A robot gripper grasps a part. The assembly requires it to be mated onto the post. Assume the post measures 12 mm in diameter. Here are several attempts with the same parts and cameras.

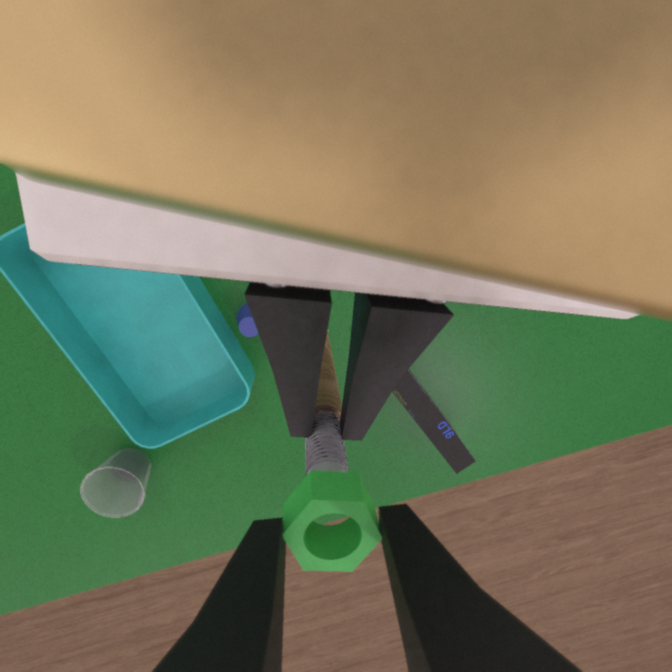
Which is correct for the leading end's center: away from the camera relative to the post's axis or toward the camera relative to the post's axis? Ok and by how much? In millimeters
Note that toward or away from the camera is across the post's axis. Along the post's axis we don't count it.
0.0 mm
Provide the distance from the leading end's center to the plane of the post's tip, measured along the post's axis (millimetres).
8.8 mm

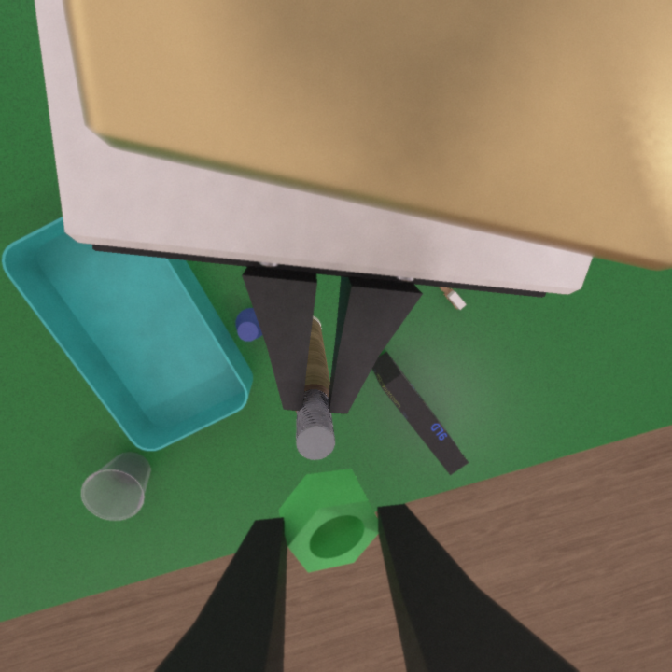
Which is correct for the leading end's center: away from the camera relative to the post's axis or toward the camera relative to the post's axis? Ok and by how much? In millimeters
away, 1.5 mm
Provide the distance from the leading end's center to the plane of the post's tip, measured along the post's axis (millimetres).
23.8 mm

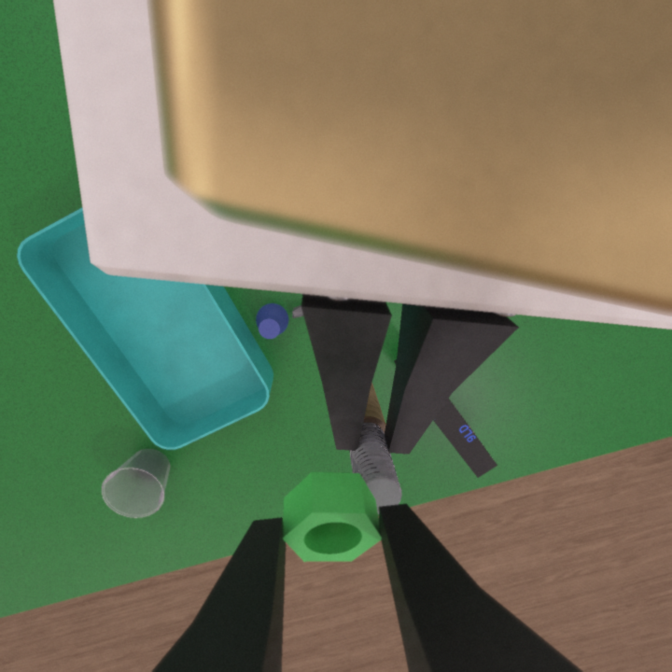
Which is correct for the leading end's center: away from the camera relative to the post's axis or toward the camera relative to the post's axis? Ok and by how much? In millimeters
toward, 5.2 mm
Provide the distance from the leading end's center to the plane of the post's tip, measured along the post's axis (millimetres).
3.7 mm

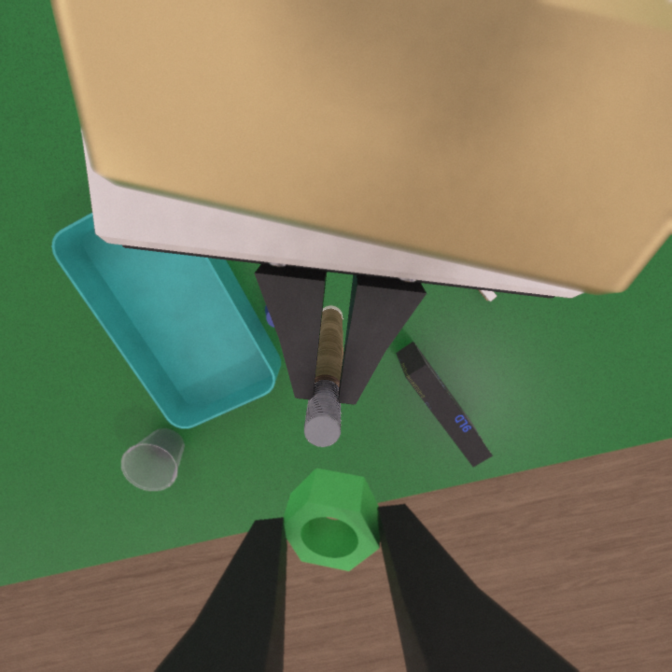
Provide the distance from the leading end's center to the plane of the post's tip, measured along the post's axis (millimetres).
30.9 mm
